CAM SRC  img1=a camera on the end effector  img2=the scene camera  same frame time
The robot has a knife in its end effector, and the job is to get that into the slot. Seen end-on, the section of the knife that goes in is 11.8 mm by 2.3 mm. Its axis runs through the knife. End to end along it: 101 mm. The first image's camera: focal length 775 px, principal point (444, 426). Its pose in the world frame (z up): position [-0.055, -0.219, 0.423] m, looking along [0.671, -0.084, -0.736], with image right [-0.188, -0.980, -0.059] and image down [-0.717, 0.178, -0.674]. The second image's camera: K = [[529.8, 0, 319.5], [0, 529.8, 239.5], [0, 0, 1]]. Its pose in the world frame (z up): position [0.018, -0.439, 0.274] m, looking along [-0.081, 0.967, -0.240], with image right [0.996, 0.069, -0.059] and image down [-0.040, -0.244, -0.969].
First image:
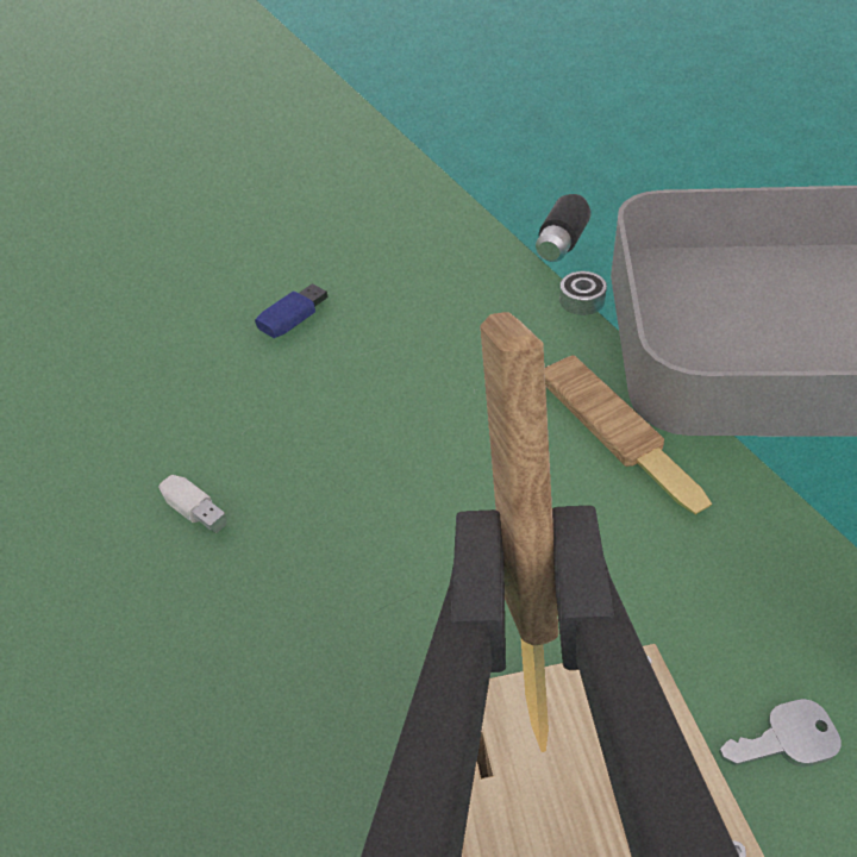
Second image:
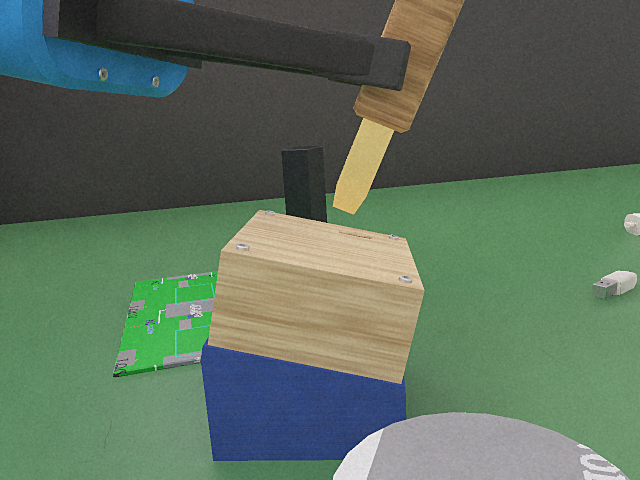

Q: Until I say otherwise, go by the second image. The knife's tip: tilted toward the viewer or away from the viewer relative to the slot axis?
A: Away

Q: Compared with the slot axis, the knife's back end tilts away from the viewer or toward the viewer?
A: Toward

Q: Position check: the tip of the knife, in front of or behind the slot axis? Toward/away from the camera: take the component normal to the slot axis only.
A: In front

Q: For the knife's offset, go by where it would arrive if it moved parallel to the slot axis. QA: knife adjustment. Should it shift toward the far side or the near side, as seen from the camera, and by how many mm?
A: Far side, 13.4 mm

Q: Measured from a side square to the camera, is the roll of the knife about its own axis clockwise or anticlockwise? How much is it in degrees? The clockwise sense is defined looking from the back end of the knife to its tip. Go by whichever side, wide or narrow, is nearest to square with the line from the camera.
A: 4° anticlockwise

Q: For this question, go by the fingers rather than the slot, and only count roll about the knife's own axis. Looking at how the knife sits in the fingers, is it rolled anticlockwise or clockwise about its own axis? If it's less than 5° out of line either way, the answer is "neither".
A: Anticlockwise

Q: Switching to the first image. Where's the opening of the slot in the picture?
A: (481, 753)

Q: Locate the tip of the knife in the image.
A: (538, 738)

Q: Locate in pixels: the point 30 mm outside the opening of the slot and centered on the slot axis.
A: (471, 675)

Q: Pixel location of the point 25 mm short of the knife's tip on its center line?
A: (532, 653)

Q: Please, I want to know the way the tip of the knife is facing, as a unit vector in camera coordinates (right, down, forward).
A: [0.10, 0.92, 0.39]

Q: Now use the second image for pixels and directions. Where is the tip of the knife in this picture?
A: (343, 210)

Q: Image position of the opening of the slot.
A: (355, 234)

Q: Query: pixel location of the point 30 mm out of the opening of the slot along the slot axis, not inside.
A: (370, 161)

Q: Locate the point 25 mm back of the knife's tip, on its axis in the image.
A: (369, 147)

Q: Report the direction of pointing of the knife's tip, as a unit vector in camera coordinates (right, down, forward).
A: [-0.36, 0.89, 0.28]

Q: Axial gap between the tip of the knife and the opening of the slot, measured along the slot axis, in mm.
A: 11.6 mm

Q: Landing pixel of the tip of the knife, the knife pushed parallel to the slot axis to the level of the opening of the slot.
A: (337, 239)

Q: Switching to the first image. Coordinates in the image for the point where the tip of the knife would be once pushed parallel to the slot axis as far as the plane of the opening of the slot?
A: (540, 767)
